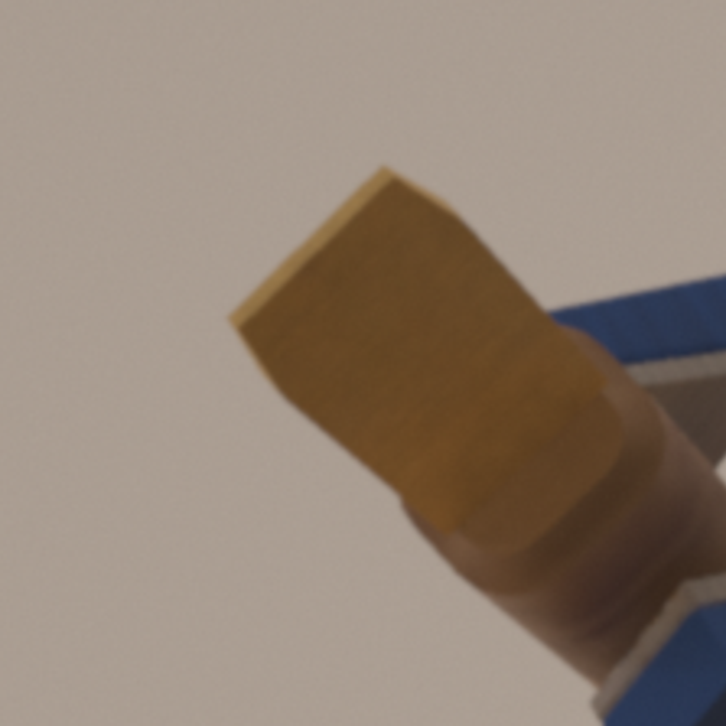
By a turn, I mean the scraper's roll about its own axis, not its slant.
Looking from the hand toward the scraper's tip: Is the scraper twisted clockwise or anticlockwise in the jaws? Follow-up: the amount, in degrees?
clockwise, 10 degrees
